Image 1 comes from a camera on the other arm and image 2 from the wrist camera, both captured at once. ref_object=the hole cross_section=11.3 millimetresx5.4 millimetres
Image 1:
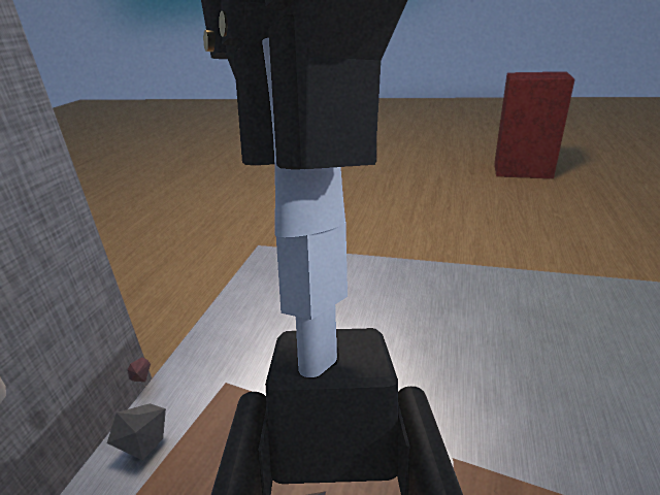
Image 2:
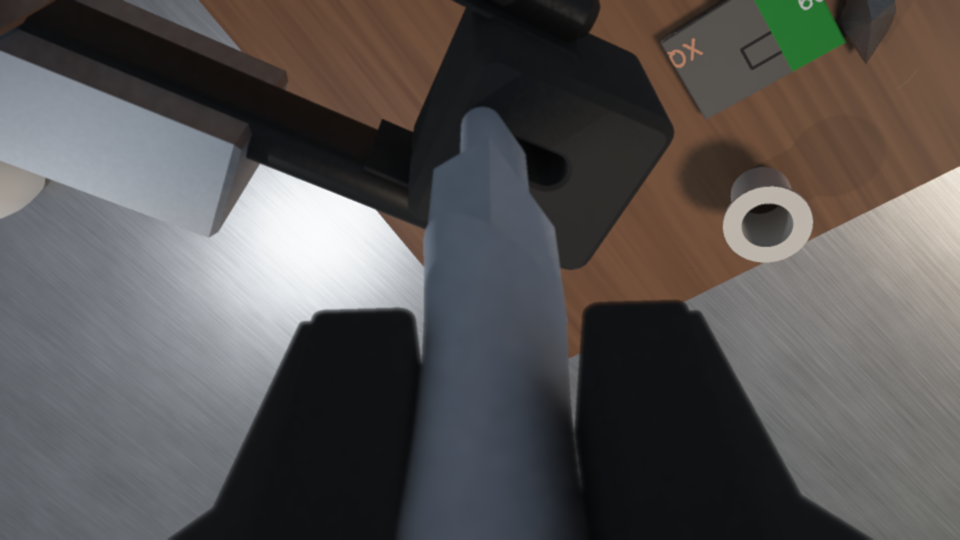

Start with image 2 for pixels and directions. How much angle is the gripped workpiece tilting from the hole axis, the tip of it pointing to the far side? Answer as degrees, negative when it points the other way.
1
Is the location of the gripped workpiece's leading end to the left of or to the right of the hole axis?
left
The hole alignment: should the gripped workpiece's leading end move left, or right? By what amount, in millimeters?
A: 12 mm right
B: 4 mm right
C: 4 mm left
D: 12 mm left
B
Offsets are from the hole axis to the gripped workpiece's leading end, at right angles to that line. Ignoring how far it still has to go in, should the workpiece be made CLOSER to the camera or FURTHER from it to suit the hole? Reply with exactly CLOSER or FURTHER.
FURTHER
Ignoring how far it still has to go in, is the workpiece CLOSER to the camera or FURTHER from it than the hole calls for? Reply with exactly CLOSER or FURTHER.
CLOSER
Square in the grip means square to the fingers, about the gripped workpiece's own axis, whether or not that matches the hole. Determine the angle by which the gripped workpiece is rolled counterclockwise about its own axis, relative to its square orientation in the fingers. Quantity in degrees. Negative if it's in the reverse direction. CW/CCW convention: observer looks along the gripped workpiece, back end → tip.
31
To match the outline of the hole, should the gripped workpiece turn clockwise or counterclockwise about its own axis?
counterclockwise
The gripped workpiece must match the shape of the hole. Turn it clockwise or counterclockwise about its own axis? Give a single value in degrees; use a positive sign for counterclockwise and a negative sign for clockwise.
32
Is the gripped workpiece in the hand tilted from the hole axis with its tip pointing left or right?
right
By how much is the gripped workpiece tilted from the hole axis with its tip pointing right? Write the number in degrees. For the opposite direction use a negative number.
2
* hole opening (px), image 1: (325, 354)
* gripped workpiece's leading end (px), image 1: (318, 365)
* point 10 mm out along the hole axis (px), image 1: (323, 314)
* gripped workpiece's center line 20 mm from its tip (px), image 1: (314, 278)
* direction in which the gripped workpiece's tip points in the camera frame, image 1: [0.04, 0.97, 0.23]
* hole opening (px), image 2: (529, 164)
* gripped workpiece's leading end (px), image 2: (494, 140)
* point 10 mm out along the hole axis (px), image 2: (536, 205)
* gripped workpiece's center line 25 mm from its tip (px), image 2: (497, 254)
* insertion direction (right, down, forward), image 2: [-0.03, -0.63, 0.77]
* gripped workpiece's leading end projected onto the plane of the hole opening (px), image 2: (493, 139)
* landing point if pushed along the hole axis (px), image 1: (318, 367)
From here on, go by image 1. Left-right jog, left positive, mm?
-2 mm
